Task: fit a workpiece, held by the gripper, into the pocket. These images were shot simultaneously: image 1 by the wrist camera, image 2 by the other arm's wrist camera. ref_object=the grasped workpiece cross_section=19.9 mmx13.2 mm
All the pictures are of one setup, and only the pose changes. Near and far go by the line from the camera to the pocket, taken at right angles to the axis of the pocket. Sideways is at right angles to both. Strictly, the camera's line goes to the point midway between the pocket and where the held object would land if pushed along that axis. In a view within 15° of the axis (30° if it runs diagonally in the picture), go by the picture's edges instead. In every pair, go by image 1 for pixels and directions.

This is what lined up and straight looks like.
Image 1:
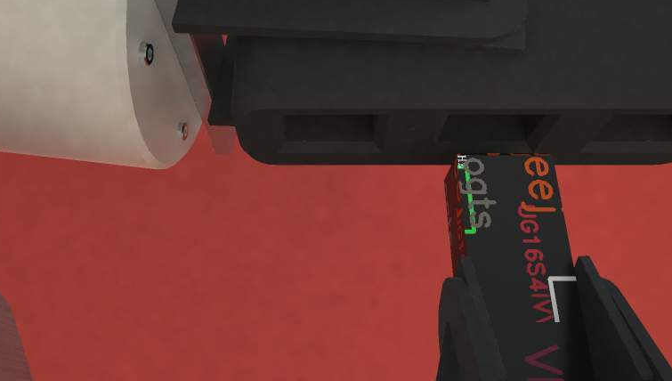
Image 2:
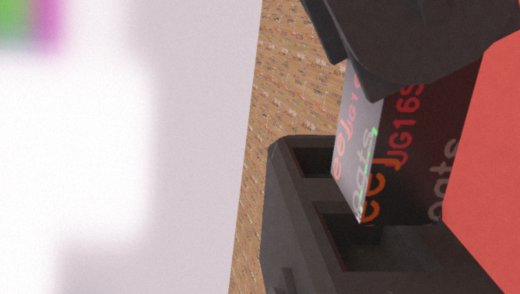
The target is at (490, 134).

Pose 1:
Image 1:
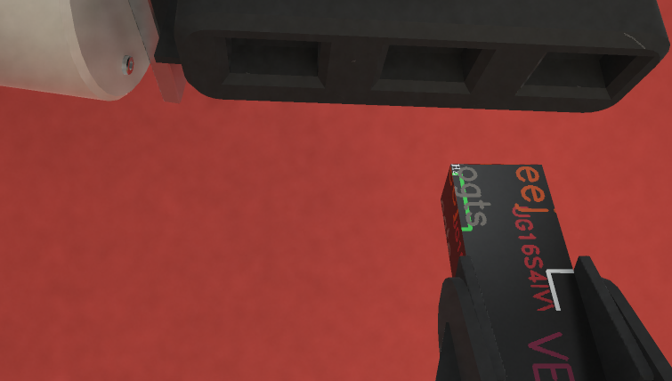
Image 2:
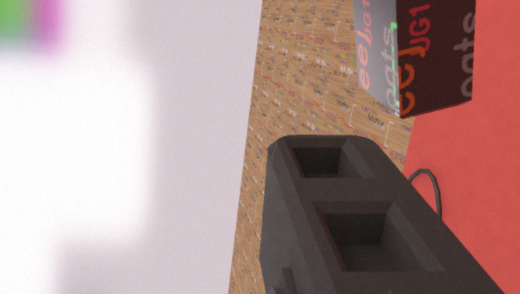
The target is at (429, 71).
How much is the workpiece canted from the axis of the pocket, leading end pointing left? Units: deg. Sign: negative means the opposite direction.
+3
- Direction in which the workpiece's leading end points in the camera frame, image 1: [0.01, -0.79, 0.62]

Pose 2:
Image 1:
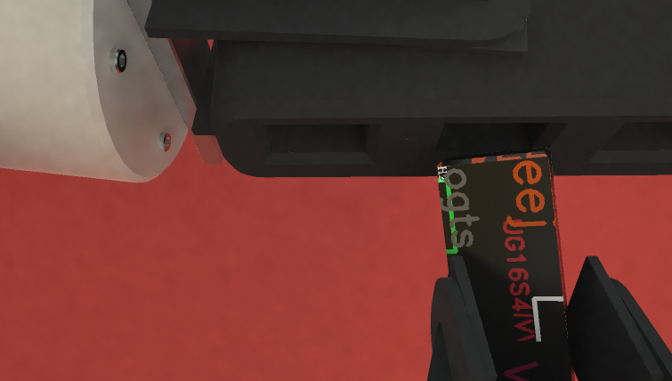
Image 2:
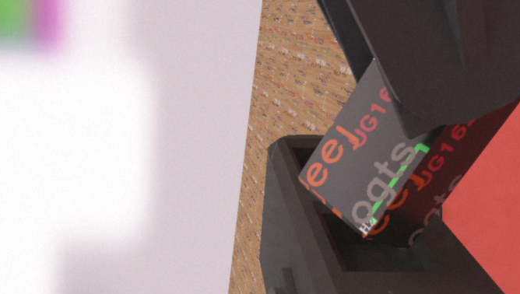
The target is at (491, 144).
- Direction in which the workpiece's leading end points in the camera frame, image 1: [-0.13, -0.99, -0.06]

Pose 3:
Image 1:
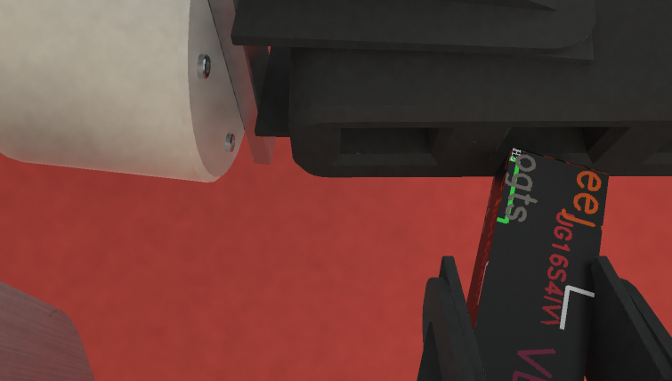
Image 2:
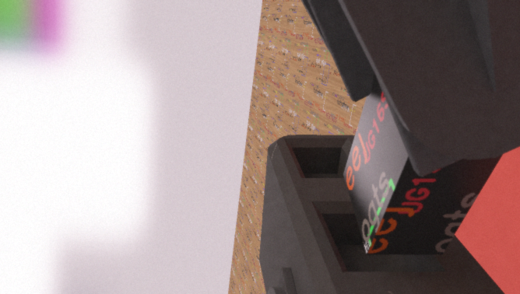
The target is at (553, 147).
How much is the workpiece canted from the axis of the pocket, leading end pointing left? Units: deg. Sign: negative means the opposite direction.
-16
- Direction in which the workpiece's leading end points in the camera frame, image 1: [0.31, -0.86, 0.40]

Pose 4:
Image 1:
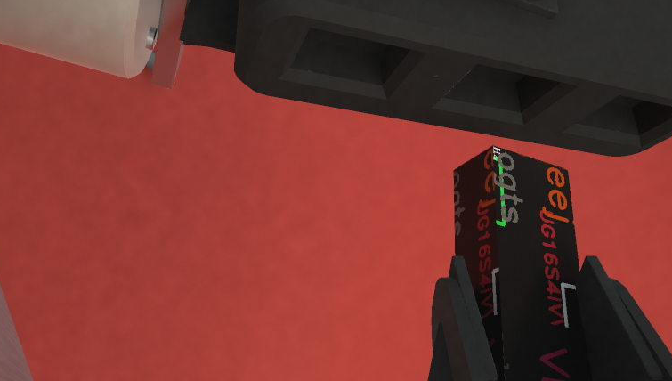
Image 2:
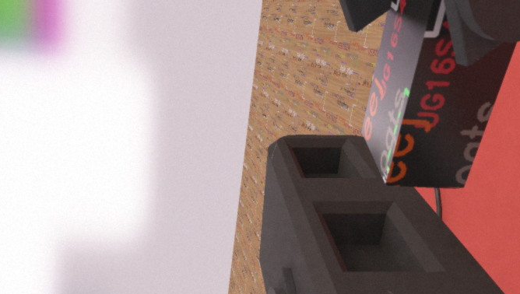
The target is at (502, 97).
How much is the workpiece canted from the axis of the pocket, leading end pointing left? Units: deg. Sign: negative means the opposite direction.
-4
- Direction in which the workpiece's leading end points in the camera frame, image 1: [0.09, -0.89, 0.44]

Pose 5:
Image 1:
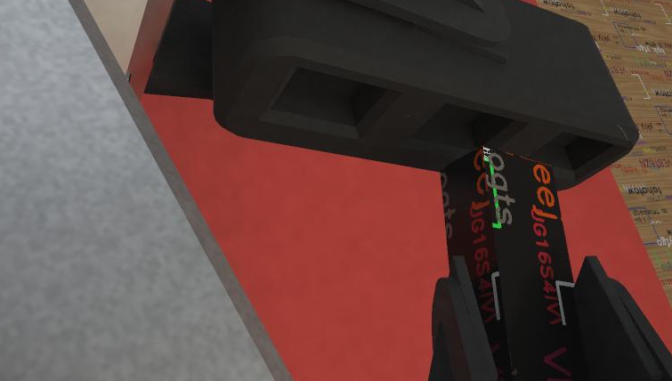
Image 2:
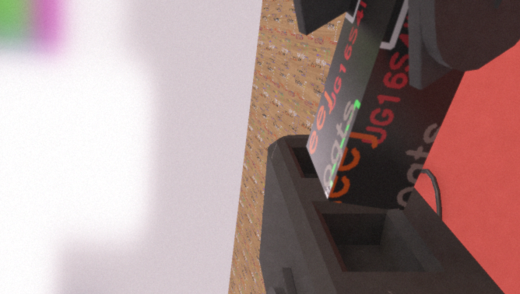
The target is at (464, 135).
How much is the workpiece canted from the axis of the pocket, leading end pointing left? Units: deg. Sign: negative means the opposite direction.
-8
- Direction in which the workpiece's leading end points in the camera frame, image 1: [0.00, -0.91, 0.42]
